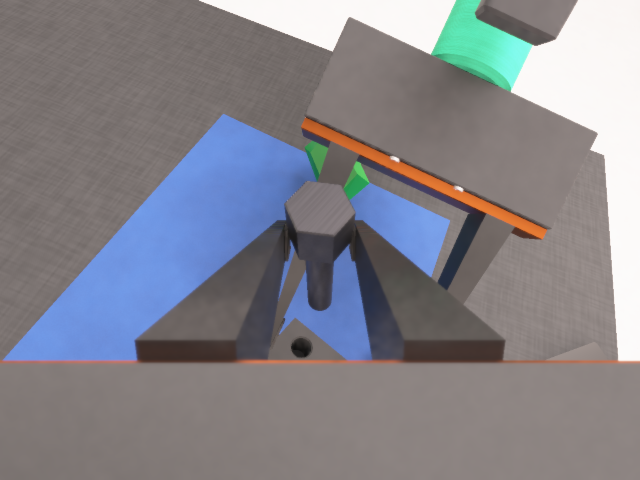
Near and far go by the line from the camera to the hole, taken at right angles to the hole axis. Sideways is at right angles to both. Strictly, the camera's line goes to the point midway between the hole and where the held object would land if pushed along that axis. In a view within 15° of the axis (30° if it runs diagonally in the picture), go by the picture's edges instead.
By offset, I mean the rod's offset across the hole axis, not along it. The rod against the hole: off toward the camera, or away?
away
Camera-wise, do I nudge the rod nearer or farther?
nearer
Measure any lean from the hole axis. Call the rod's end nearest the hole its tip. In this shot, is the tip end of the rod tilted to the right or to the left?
It's tilted to the right.
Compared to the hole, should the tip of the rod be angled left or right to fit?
Left.
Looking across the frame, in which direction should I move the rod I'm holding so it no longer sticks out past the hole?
To the right.
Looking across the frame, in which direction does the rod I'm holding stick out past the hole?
To the left.
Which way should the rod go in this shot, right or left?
It should go right.
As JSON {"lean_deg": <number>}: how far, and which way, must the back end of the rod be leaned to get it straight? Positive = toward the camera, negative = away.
{"lean_deg": -7.4}
